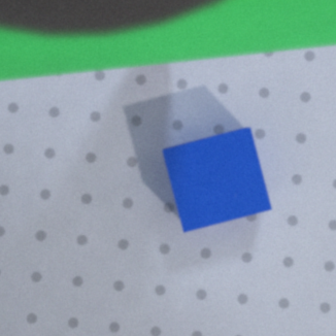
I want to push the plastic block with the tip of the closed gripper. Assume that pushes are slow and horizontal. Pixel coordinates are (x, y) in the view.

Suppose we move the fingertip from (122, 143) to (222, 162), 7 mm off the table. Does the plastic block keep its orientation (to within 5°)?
No.
